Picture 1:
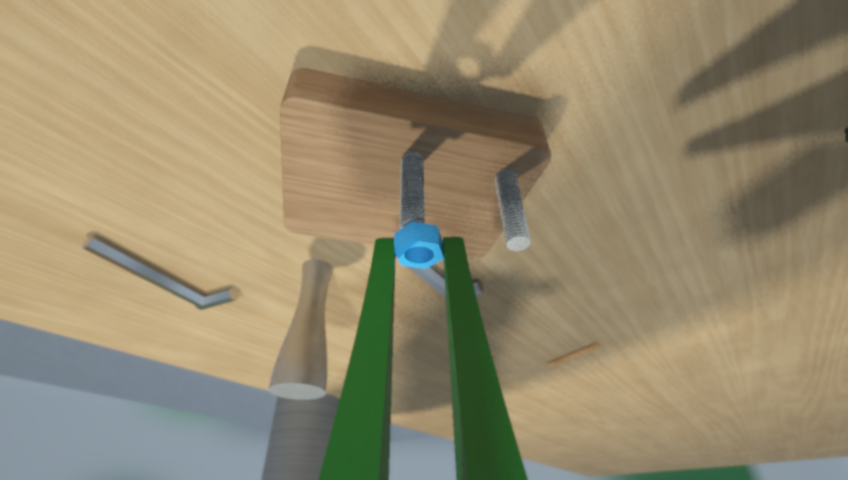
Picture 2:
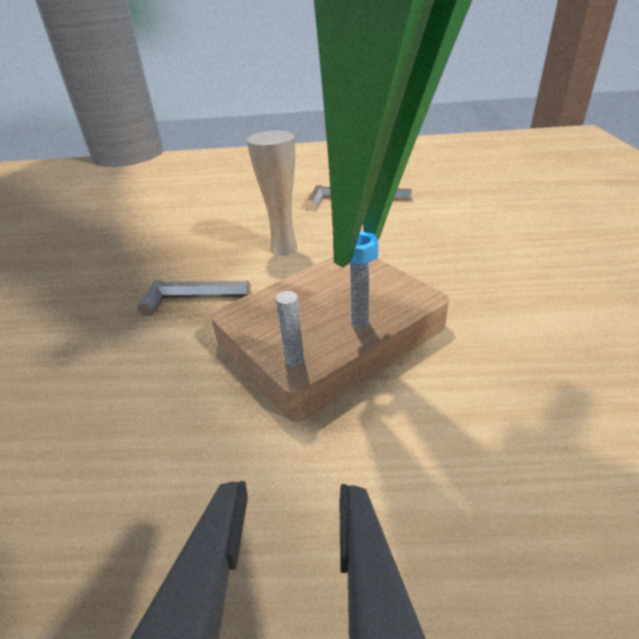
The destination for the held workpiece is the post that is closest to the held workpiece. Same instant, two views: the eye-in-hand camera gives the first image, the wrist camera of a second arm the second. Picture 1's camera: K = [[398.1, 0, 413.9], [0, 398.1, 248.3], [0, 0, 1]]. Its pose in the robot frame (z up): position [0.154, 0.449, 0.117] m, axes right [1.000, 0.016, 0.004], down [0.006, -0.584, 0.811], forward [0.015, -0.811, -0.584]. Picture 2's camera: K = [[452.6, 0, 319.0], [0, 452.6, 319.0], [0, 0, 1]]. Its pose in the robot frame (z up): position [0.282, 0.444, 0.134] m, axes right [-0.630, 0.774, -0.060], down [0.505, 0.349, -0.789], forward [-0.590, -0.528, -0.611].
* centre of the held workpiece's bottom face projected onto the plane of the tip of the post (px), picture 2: [359, 265]
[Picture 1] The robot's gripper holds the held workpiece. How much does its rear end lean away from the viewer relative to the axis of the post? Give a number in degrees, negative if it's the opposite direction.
0
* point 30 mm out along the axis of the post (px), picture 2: [358, 188]
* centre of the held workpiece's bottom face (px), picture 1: [418, 236]
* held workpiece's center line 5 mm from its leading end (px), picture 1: [419, 250]
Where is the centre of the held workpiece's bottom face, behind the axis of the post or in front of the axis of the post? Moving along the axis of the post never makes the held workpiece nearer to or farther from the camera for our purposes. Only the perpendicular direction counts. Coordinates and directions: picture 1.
in front
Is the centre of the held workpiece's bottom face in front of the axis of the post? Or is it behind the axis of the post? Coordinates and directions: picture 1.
in front
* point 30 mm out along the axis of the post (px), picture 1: [412, 318]
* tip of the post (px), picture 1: [412, 228]
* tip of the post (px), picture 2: [359, 262]
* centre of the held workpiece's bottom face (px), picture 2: [359, 255]
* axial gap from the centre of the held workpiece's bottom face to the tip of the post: 4.2 mm
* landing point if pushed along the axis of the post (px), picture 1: [418, 225]
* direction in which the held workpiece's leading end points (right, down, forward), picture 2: [0.06, 0.79, 0.61]
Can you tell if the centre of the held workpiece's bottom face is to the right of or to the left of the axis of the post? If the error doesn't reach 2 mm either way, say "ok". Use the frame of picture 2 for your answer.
ok
